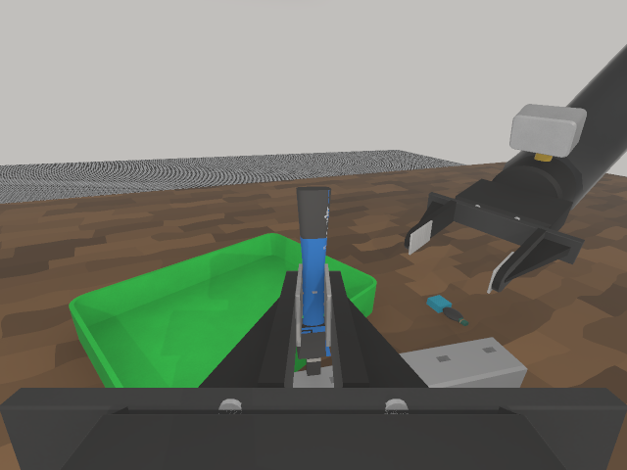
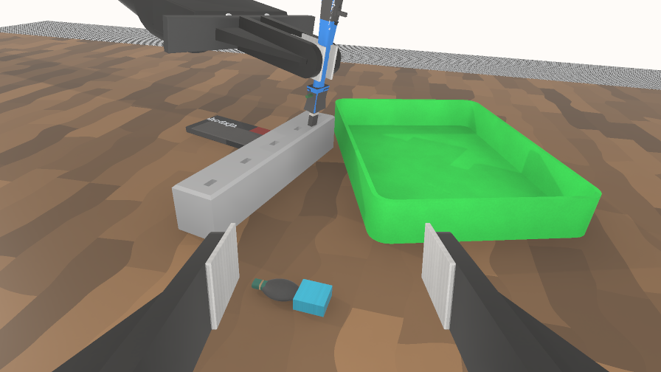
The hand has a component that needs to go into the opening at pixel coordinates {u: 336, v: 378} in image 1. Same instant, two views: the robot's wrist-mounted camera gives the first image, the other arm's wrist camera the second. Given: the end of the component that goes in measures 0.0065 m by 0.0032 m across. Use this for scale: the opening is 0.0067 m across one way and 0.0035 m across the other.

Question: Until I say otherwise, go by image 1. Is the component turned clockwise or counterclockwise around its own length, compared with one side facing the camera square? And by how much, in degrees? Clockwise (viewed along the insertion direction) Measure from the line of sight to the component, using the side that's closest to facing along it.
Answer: counterclockwise, 9°
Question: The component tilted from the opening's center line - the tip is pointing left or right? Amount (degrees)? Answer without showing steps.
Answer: right, 4°
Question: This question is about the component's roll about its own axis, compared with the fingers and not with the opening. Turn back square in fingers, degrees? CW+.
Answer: +9°
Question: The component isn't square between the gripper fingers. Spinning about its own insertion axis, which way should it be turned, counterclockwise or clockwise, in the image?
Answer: clockwise
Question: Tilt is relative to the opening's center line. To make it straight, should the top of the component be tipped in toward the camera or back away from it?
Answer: It should be tipped 7 degrees in toward the camera.
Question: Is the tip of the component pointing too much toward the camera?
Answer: Yes
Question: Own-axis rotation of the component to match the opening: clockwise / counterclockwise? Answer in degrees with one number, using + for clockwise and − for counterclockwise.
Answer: -6
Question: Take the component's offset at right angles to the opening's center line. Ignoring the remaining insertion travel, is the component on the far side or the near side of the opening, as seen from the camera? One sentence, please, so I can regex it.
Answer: It is on the far side.
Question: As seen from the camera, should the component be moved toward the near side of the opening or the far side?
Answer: near
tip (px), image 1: (313, 373)
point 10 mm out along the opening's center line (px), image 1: (338, 362)
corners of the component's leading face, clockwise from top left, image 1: (306, 371), (319, 370), (320, 374), (307, 376)
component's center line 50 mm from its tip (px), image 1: (313, 276)
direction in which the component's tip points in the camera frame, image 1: [0.00, 0.96, 0.28]
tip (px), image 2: (312, 124)
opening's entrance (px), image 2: (298, 128)
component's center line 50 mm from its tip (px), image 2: (324, 50)
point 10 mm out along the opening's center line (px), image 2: (298, 114)
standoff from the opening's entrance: 0.4 mm
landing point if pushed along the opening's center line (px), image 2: (312, 125)
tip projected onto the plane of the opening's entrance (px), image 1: (313, 373)
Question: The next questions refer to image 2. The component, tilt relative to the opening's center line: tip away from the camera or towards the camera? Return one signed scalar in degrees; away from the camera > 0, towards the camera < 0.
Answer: 3
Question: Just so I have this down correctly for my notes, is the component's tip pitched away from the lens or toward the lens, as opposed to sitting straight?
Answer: Away
